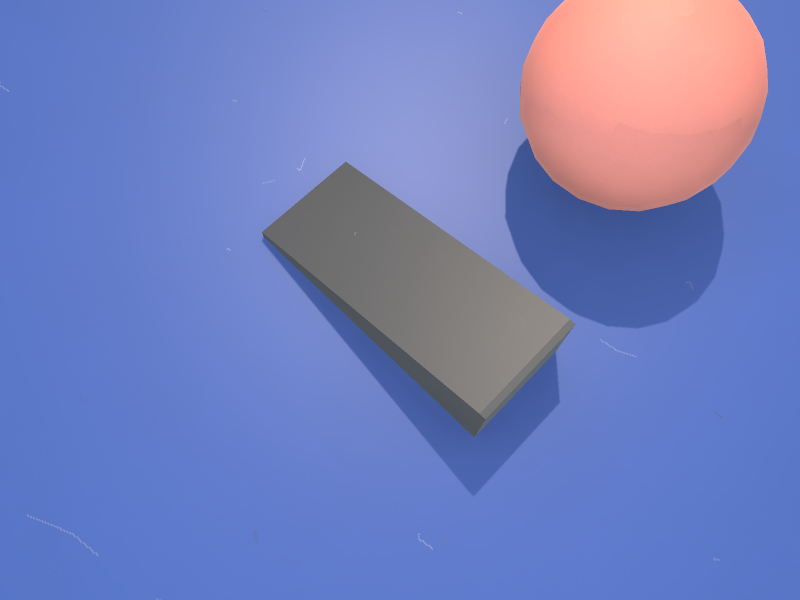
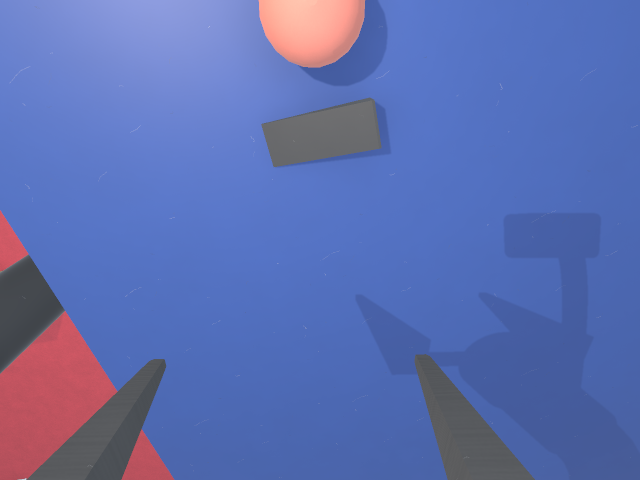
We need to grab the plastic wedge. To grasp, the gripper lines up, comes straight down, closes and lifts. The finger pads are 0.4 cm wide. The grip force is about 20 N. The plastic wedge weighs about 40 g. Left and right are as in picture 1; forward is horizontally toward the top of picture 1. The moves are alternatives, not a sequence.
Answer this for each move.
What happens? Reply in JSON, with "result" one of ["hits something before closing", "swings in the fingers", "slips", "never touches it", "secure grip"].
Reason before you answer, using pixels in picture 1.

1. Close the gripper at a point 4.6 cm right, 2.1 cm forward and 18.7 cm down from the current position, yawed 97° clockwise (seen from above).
Open fingertips: [233, 329] and [526, 202]
Their height above the table: 1.0 cm
Way in: a finger hits the ball at [563, 123].
Answer: {"result": "hits something before closing"}

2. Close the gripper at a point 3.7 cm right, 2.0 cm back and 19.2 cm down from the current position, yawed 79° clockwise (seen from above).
Open fingertips: [216, 527] and [469, 294]
Their height above the table: 0.6 cm
Way in: a finger hits the plastic wedge at [488, 273].
Answer: {"result": "hits something before closing"}
